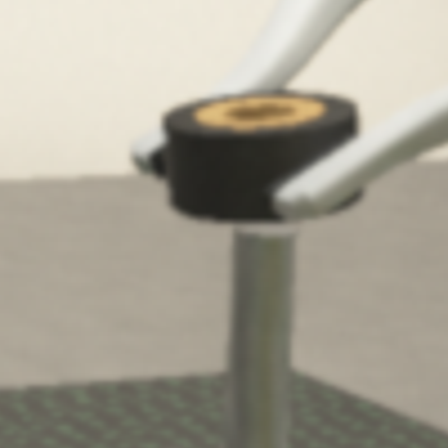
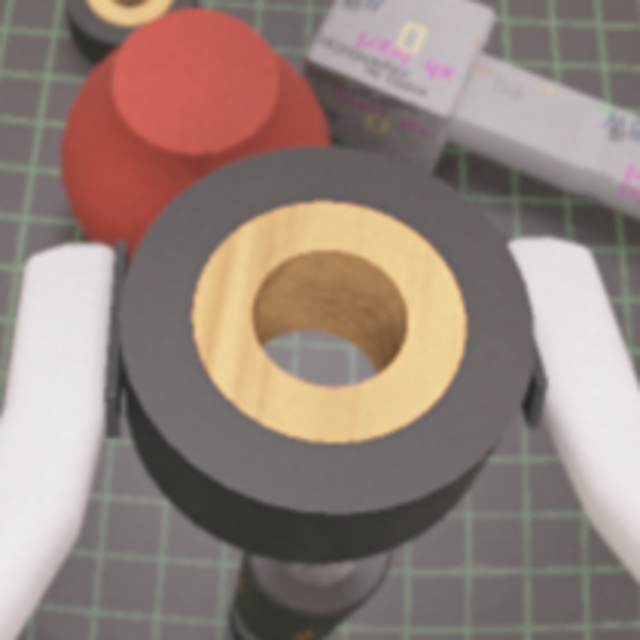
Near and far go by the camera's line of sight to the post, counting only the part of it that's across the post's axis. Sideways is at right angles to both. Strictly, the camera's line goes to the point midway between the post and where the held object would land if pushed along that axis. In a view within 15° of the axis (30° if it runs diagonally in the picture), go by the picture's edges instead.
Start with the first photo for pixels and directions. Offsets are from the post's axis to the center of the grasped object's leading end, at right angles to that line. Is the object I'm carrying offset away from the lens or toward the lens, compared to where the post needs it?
It's offset toward the lens.
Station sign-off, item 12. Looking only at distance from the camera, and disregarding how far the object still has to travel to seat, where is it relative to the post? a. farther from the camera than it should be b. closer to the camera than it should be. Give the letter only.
b
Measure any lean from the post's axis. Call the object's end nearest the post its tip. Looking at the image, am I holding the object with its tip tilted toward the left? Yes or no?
No
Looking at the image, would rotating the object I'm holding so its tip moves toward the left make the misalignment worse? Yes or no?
No
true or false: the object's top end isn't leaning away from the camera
true
